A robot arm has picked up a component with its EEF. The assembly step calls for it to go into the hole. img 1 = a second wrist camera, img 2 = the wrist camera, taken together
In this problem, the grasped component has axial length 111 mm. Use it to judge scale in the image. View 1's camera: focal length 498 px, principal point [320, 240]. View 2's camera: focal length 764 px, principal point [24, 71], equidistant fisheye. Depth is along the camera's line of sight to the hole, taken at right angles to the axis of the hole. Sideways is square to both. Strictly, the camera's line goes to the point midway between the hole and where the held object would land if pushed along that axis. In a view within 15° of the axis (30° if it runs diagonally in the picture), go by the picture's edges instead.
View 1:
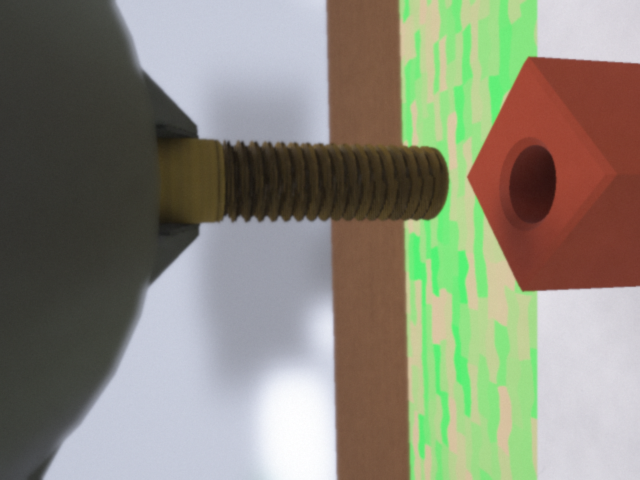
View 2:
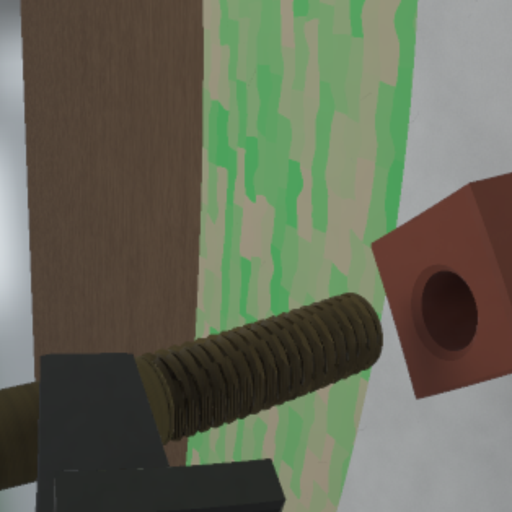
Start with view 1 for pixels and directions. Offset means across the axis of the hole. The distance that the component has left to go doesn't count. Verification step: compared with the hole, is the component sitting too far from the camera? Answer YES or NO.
YES

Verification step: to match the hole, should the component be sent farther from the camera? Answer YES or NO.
NO

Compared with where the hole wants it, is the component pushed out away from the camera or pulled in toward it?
Pushed out

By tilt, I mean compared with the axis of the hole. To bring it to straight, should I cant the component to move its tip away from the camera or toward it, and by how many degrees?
Tip toward the camera, 5°

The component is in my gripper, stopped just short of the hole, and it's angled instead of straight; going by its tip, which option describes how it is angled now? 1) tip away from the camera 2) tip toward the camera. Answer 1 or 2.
1
